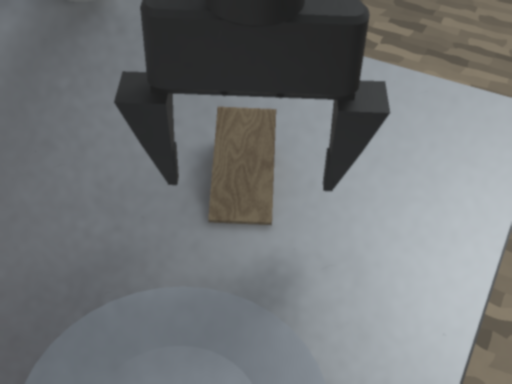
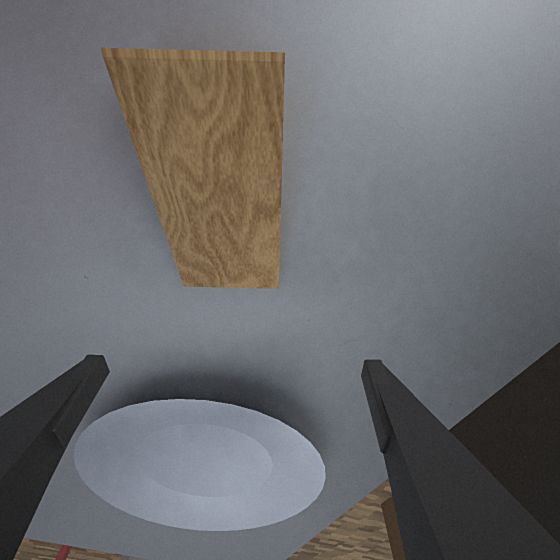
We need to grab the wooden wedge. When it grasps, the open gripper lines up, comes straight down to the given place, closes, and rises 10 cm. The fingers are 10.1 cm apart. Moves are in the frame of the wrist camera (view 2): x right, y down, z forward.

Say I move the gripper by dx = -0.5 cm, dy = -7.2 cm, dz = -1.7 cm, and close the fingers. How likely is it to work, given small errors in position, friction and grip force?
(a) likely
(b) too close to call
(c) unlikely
b

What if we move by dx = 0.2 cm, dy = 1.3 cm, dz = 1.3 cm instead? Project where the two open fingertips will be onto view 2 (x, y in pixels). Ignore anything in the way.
(127, 385) and (358, 389)

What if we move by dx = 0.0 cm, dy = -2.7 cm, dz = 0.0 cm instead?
(107, 296) and (362, 300)

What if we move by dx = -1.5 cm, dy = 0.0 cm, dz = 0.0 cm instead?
(69, 363) and (324, 367)

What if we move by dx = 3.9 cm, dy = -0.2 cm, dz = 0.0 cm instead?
(205, 359) and (460, 363)

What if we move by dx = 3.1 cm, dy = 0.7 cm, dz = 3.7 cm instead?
(207, 358) and (405, 361)

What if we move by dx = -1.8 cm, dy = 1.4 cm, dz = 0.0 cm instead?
(62, 397) and (316, 402)

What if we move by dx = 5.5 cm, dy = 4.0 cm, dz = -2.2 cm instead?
(237, 502) and (545, 507)
